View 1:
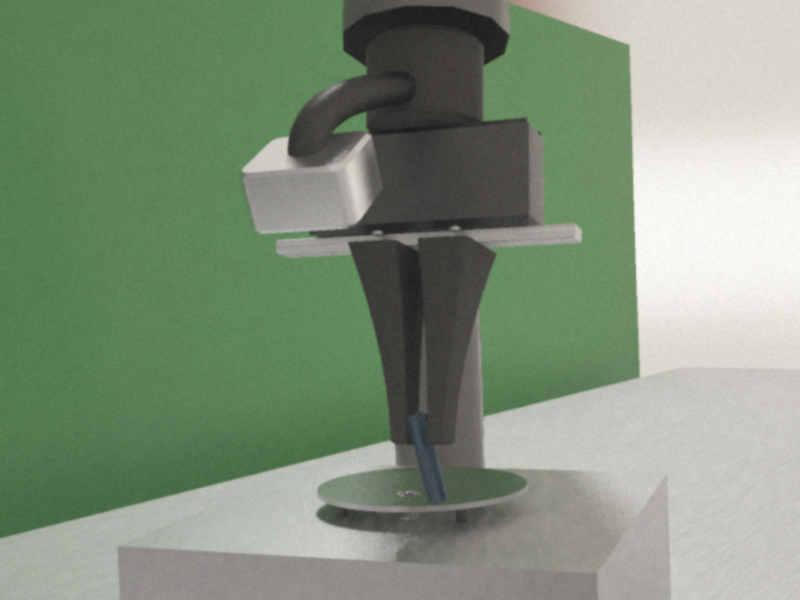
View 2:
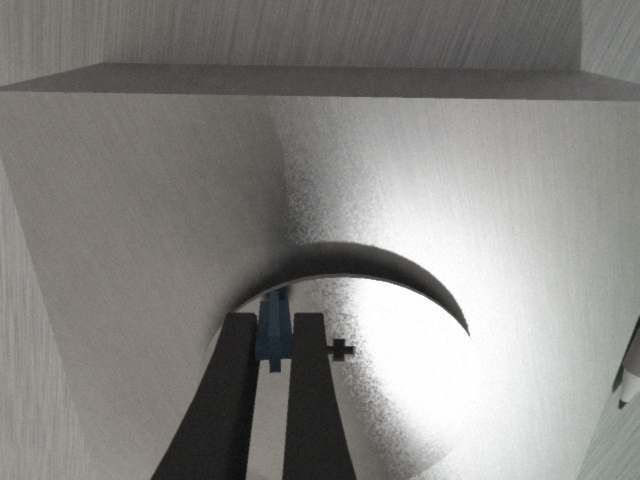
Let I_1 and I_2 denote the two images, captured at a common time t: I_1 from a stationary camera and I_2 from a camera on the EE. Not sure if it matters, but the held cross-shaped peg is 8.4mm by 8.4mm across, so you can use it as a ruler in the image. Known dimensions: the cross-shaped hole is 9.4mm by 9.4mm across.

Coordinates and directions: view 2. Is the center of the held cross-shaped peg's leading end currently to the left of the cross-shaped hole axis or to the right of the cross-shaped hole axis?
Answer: Left
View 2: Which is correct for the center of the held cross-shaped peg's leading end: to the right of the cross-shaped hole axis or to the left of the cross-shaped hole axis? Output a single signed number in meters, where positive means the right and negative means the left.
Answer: -0.0209
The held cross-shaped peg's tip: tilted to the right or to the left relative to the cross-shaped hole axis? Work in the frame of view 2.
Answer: Left
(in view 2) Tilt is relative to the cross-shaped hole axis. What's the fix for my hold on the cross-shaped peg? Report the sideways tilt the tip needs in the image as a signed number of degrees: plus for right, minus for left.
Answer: 5°
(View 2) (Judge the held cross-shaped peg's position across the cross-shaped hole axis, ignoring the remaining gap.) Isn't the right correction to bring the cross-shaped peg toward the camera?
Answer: No
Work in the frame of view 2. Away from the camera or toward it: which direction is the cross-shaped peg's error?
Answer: Toward the camera.
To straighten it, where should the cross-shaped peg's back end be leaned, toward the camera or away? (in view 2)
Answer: It should be leaned away from the camera.
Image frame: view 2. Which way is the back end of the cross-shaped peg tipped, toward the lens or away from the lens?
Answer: Toward the lens
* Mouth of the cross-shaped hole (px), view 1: (408, 493)
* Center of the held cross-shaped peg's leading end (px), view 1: (438, 500)
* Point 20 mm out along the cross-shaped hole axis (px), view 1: (407, 448)
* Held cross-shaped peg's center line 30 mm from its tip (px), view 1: (421, 436)
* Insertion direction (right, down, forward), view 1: [0.04, 1.00, 0.03]
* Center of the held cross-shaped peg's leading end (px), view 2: (274, 304)
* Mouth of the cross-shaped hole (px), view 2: (339, 351)
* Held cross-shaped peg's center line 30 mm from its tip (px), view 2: (274, 338)
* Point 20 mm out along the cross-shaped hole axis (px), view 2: (341, 397)
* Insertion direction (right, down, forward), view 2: [0.01, -0.44, 0.90]
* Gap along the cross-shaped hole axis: 0.0016 m
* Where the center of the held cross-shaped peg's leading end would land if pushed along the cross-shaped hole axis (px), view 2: (275, 301)
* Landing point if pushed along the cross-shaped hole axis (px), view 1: (438, 503)
